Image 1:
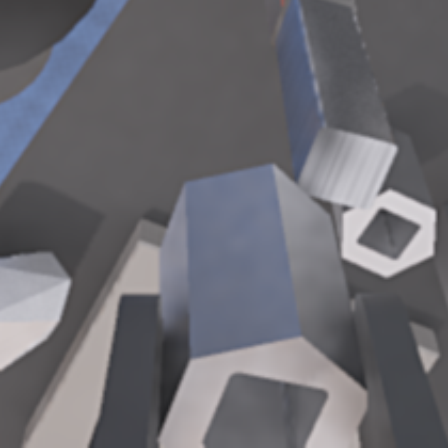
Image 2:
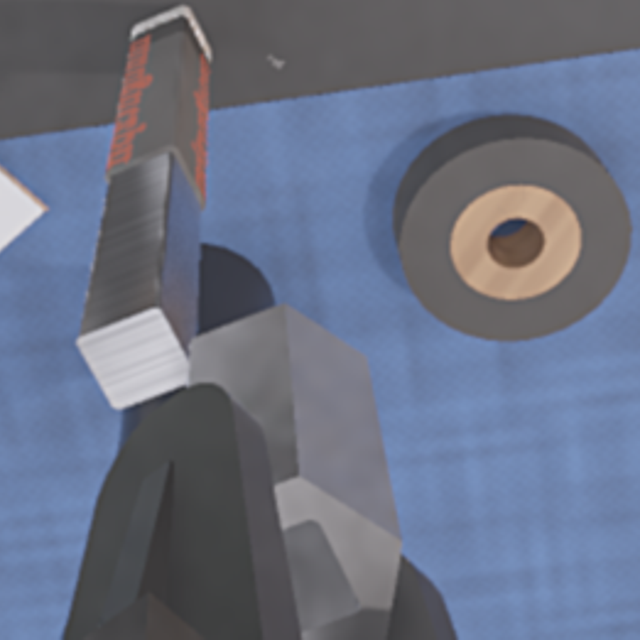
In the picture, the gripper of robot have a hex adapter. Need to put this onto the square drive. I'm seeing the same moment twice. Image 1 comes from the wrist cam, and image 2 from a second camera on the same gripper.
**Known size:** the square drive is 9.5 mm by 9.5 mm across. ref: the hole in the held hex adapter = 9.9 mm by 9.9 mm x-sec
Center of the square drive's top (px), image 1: x=345, y=168
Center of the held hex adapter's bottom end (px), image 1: x=244, y=232
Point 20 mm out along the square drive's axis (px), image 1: x=376, y=305
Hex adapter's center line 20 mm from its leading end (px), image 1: x=261, y=382
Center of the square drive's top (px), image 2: x=136, y=359
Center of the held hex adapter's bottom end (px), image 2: x=273, y=390
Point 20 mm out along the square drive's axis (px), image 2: x=118, y=518
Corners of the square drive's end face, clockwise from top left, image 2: x=74, y=339, x=158, y=306, x=197, y=378, x=115, y=410
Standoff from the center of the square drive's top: 0.6 mm
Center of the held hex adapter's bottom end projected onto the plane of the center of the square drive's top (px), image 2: x=272, y=386
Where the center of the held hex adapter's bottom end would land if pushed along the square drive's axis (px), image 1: x=244, y=228
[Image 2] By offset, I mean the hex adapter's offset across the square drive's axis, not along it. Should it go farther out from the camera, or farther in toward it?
Farther in toward the camera, 2.9 mm.
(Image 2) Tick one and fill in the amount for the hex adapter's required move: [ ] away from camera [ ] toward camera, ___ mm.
Toward camera, 2.9 mm
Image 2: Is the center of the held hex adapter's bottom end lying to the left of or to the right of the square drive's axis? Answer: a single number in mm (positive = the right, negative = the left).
14.2
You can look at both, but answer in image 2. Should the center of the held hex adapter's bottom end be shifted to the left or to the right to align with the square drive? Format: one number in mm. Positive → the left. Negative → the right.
14.2
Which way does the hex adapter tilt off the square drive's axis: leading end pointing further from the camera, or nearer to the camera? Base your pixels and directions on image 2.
Further
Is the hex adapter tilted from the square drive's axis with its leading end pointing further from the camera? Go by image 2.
Yes
